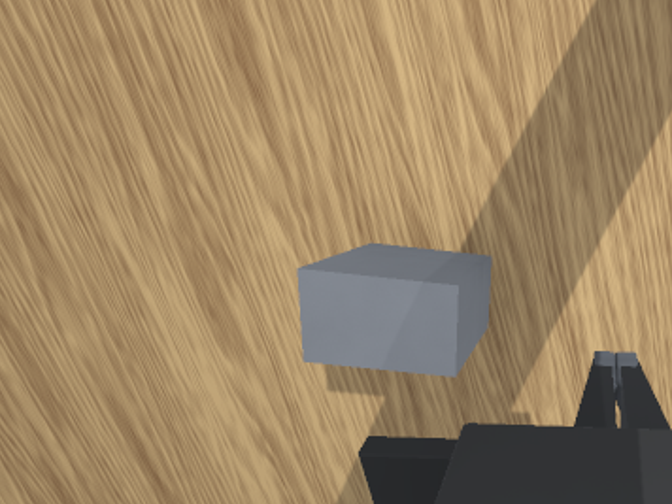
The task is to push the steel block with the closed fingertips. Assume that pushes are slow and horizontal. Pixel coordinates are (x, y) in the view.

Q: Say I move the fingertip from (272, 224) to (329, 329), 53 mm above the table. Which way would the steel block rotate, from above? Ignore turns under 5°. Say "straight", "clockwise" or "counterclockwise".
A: counterclockwise
